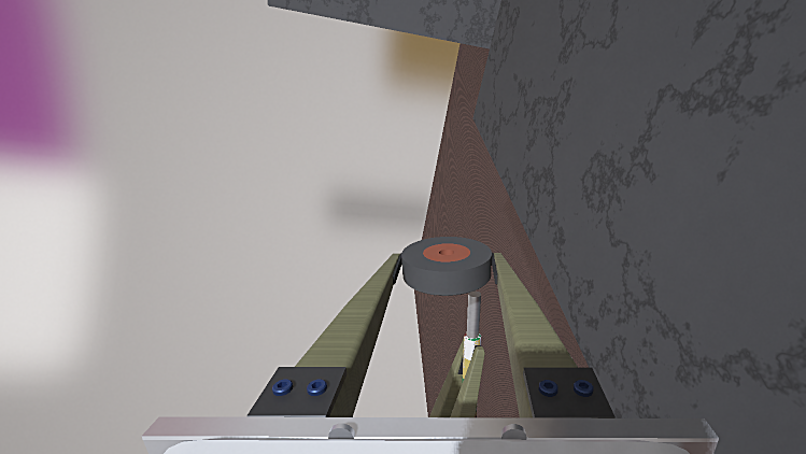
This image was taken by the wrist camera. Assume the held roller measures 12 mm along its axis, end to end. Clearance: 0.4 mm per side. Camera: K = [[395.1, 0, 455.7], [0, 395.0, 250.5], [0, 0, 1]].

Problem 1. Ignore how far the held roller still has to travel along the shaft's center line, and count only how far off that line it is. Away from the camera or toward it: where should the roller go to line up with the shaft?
Away from it

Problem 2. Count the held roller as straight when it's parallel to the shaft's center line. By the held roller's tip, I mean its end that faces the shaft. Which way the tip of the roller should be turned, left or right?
It should be turned to the left.

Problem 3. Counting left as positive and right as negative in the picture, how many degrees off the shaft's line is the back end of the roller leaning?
2°

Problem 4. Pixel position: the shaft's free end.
[474, 294]

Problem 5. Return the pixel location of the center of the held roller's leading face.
[447, 275]

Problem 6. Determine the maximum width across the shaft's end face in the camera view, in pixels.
13 px

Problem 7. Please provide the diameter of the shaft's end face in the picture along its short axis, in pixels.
6 px

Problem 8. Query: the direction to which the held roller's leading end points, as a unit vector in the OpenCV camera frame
[0.01, 0.92, 0.38]

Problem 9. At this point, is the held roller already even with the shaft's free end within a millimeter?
no

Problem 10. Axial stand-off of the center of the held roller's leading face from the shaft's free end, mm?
10.8 mm

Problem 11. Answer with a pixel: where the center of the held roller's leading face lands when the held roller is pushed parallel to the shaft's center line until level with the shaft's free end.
[446, 295]

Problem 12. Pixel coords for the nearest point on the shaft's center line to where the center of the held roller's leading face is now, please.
[475, 274]
